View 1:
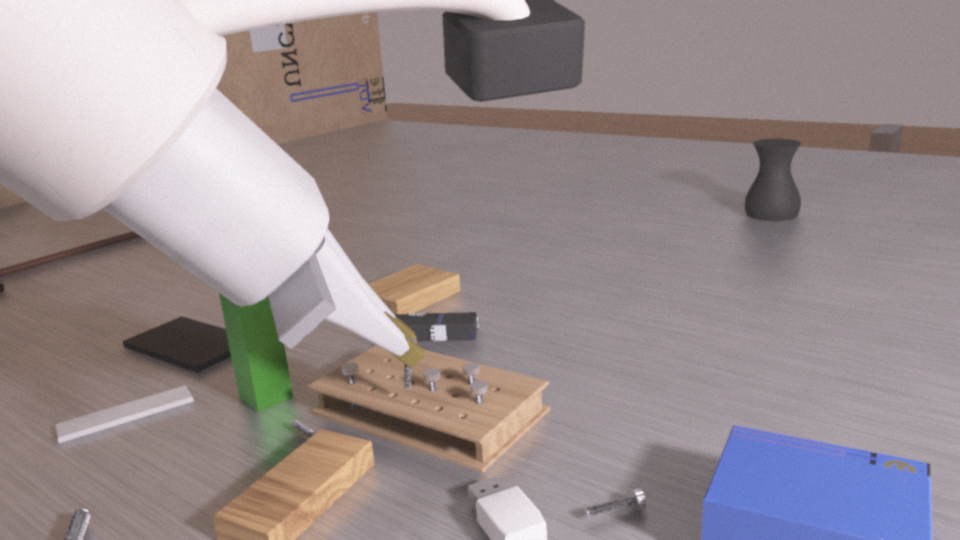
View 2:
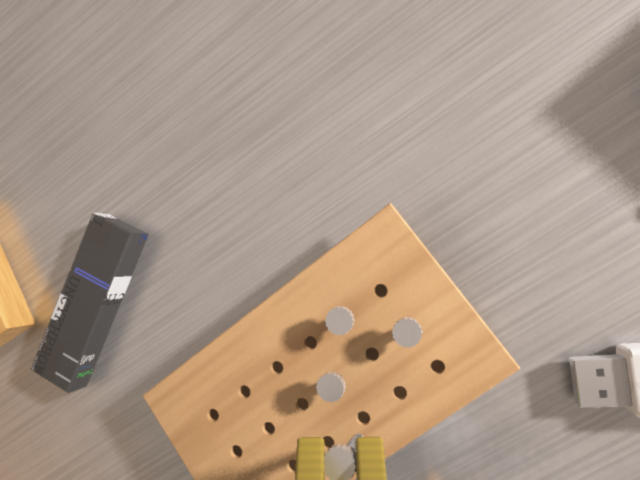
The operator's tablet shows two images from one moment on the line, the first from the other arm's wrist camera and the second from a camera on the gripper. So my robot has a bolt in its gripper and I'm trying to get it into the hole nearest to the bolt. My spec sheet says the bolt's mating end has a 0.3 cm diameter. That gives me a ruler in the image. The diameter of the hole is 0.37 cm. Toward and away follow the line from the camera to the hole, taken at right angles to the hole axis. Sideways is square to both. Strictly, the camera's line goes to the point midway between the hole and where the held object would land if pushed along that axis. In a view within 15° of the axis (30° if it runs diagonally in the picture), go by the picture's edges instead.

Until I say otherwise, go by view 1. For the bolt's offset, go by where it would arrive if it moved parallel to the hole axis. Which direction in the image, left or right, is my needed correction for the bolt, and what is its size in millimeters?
Right, 2.7 mm
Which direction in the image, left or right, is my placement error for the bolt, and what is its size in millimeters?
Left, 2.7 mm
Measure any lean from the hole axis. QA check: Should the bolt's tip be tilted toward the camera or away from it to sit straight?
The tip should be tilted 4° away from the camera.
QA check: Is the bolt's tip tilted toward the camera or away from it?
The tip is tilted 4° toward the camera.
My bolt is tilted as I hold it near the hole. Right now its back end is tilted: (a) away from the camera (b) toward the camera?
a
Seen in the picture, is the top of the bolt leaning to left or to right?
right
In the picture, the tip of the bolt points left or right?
left
